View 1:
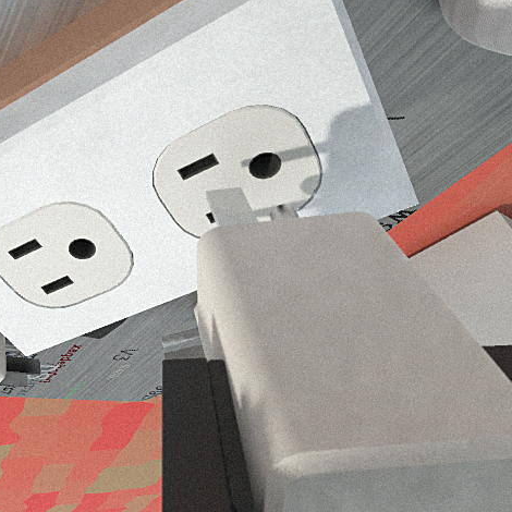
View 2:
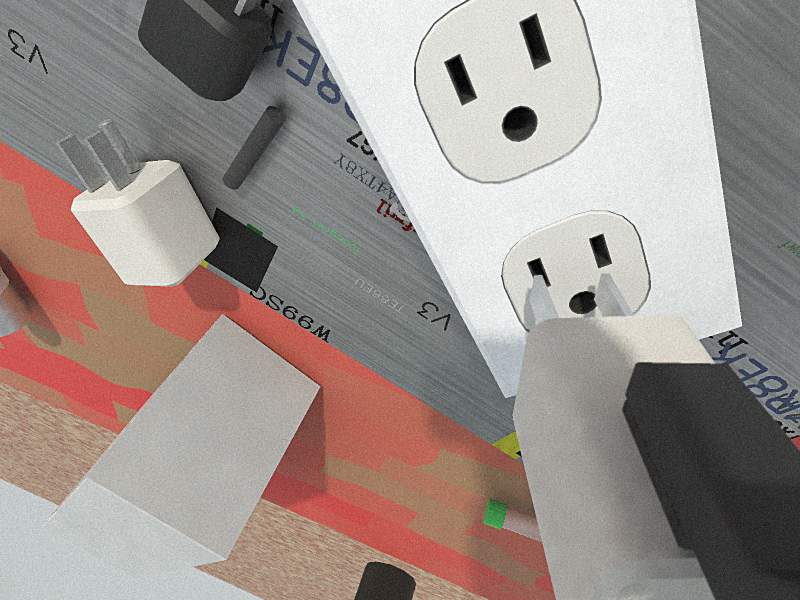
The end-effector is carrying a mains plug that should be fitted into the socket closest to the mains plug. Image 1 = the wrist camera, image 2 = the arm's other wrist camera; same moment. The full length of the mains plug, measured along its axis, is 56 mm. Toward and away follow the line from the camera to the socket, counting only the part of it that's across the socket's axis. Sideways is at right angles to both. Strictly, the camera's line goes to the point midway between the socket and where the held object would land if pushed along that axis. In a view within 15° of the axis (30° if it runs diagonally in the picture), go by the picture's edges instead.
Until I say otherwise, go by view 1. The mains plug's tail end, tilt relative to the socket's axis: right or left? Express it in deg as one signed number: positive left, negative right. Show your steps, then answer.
Tip at (250, 216)
50 mm back along its center line: (375, 473)
If it were straight, that would be at (342, 487)
The difference has a component of 35.7 px right
At about 9.55 px/mm, that's 35.7 / 9.55 = 3.7 mm
Its tail end leans asin(3.7 / 50) = 4° that way, so its tip points left
So: -4
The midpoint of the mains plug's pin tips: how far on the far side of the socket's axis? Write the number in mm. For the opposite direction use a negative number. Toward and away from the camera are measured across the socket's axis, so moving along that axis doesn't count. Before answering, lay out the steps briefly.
View 1: tip at (250, 216), socket at (236, 178)
View 2: tip at (563, 306), socket at (576, 282)
Let g be the gap along the axis, d the offset away from view 1's camera, and s the offset to the right in view 1
s ≈ 0.2 mm
In view 1 it looks 7.5 mm out along the axis: 0.59 g + 0.81 d = 7.5
In view 2 it looks 3.5 mm out along the axis: 0.6 g - 0.18 d + 0.78 s = 3.5
Solving: g = 6.9 mm, d = 4.3 mm
So: 4.3
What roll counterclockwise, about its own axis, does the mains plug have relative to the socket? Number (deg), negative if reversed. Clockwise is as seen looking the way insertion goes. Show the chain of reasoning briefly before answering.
Across its tip, its midline runs from (206, 221) to (294, 211)
Matched to the socket, that would run from (210, 235) to (291, 196)
So it's rolled about 25° clockwise
So: -25
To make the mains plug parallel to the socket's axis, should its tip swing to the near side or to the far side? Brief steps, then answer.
Tip at (250, 216)
50 mm back along its center line: (375, 473)
If it were straight, that would be at (342, 487)
The difference has a component of 7.5 px to the near side
At about 4.58 px/mm, that's 7.5 / 4.58 = 1.6 mm
Its tail end leans asin(1.6 / 50) = 2° that way, so its tip points to the far side
So: near side
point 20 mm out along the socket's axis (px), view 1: (259, 246)
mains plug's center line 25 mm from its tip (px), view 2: (605, 405)
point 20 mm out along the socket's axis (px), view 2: (604, 343)
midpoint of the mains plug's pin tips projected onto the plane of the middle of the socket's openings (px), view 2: (555, 287)
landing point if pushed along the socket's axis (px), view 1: (242, 195)
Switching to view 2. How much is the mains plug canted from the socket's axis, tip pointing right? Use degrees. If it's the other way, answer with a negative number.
-1
